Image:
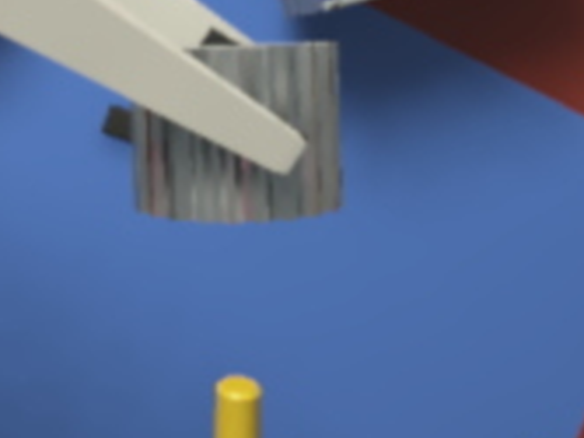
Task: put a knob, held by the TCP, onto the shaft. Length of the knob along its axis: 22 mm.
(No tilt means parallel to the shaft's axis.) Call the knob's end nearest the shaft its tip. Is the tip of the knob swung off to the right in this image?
Yes.

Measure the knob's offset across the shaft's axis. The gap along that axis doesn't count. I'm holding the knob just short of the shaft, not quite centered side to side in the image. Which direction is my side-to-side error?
Leftward.

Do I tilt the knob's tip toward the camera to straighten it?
No.

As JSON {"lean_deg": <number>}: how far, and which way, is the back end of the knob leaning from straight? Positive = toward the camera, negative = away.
{"lean_deg": -9}

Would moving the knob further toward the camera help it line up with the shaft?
Yes
